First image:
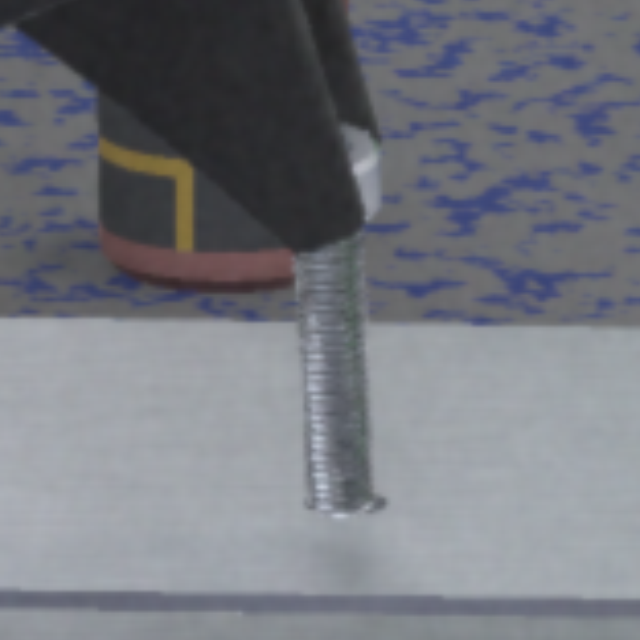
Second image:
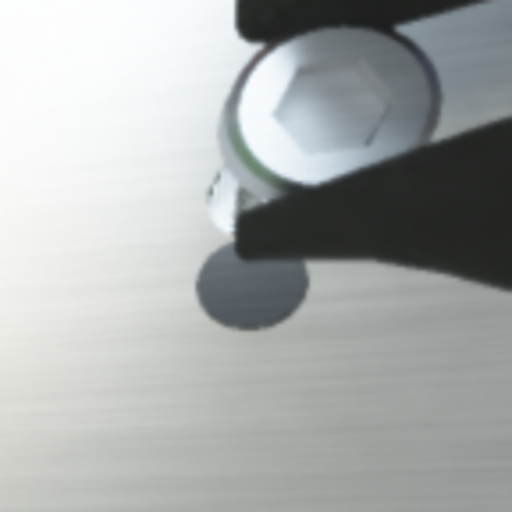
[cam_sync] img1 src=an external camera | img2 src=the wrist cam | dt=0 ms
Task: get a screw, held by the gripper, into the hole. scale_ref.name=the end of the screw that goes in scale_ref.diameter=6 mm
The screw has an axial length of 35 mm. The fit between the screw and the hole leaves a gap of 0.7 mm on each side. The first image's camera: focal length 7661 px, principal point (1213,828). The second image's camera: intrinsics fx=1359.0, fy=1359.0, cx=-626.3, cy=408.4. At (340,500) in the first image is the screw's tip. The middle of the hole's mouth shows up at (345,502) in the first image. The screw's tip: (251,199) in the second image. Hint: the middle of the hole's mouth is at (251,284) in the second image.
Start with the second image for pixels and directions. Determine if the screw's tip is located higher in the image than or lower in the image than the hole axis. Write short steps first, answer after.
Tip at (251,199), hole at (251,284)
Gap along the axis ≈ 2.3 mm
Pushed straight in, it lands at (248,195)
Its miss has a component of 89.1 px toward the top of the picture
Scale that way ≈ 13.15 px/mm
Offset = 89.1 / 13.15 = 6.8 mm
Answer: Higher
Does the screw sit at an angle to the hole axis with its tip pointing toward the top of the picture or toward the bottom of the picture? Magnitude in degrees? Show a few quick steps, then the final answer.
Tip at (251,199)
30 mm back along its center line: (316,125)
If it were straight, that would be at (308,278)
The difference has a component of 151.7 px toward the top of the picture
At about 18.38 px/mm, that's 151.7 / 18.38 = 8.3 mm
Its back end leans asin(8.3 / 30) = 16° that way, so its tip points toward the bottom of the picture
Answer: 16 deg down
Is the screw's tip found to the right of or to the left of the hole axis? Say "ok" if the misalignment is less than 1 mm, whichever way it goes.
Left
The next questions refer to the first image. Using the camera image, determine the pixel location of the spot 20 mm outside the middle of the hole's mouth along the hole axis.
(344,281)
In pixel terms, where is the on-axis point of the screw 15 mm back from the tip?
(333,353)
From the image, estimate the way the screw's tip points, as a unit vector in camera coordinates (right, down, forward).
[-0.03, 0.81, 0.58]
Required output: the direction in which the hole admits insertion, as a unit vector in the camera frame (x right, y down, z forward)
[-0.04, 0.94, 0.33]
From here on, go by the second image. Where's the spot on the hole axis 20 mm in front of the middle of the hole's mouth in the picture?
(284,345)
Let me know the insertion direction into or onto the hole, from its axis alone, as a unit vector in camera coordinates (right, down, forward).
[0.44, -0.28, 0.85]
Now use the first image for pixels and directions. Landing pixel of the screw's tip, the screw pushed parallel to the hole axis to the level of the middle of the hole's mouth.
(340,526)
